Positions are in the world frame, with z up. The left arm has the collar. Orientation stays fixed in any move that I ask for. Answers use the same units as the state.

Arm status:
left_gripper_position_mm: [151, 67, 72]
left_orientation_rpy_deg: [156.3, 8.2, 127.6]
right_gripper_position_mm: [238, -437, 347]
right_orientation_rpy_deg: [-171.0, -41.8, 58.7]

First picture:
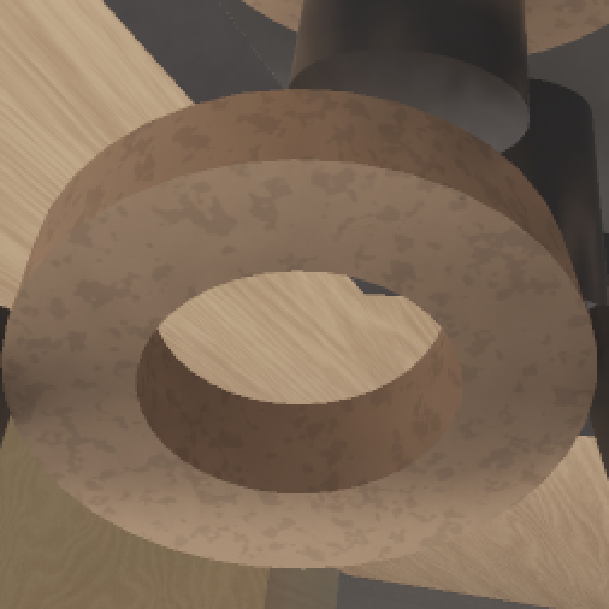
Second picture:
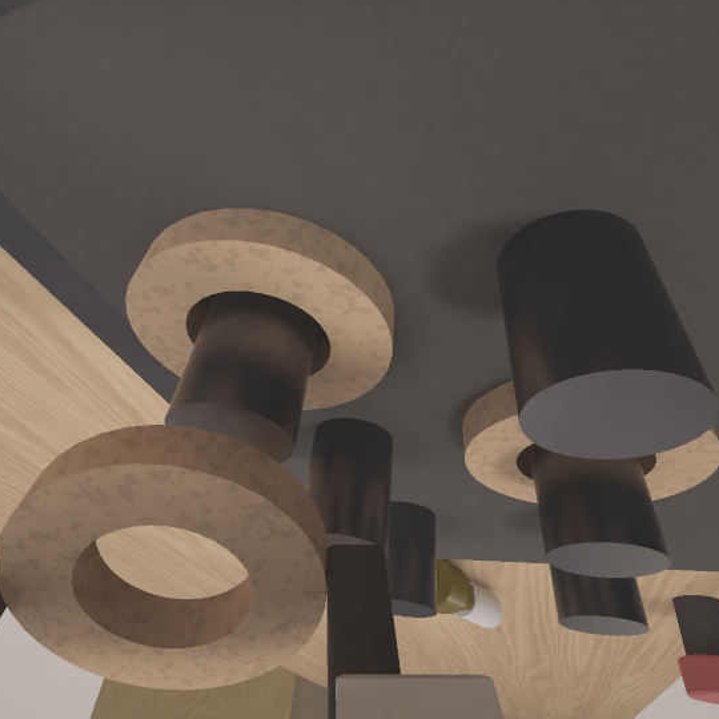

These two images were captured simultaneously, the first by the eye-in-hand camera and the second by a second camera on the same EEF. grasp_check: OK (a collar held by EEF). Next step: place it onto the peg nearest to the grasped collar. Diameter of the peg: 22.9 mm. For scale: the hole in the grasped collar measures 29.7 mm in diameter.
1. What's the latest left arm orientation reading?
[156.3, 8.2, 127.6]
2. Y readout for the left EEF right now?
67
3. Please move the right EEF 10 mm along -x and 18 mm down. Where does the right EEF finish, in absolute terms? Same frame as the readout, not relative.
[228, -437, 329]
